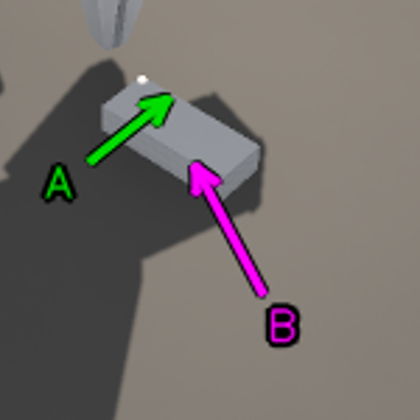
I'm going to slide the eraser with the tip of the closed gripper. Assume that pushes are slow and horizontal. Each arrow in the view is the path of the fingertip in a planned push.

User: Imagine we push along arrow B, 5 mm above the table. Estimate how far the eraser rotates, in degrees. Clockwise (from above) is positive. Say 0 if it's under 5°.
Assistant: -6
